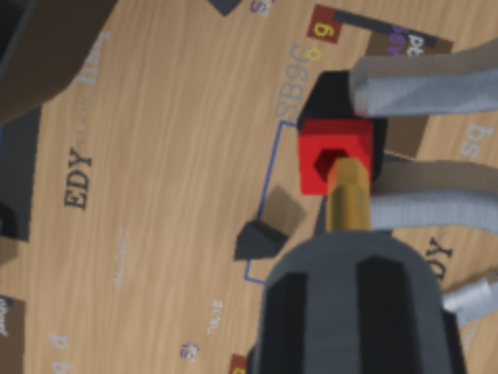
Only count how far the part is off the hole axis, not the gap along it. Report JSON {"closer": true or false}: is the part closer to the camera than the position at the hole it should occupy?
{"closer": true}
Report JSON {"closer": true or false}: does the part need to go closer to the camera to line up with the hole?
{"closer": false}
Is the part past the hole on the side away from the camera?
No
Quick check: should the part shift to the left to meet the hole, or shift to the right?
It should shift to the left.
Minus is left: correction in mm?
-3 mm
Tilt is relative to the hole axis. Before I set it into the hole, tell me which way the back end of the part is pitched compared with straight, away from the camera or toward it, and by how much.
Away from the camera by 3°
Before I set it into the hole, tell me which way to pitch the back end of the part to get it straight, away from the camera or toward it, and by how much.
Toward the camera by 3°
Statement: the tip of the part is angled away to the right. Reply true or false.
false
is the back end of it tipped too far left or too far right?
right
